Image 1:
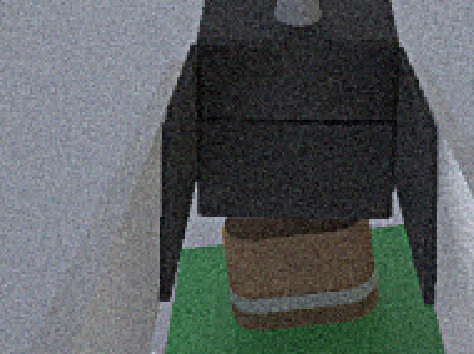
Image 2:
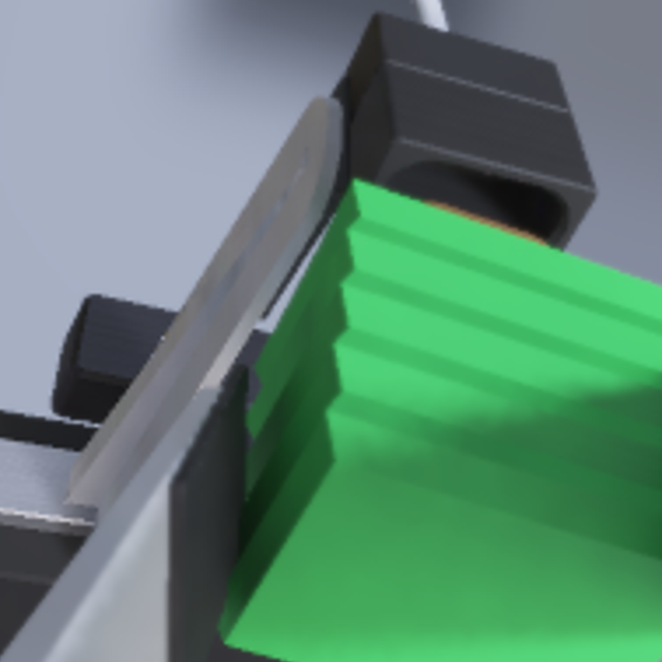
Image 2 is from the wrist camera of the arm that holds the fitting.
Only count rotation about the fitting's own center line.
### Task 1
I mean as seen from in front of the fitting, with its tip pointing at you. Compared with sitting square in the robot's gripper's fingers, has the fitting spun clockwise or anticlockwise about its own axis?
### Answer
Anticlockwise
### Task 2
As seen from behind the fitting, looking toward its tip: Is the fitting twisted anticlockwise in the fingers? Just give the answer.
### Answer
No
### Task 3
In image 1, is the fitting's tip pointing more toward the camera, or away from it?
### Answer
Toward
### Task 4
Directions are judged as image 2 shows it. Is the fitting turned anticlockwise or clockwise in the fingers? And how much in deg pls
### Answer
Clockwise, 23°
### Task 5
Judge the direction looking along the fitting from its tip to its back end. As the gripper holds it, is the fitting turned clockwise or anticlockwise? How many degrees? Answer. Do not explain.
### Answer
Anticlockwise, 23°
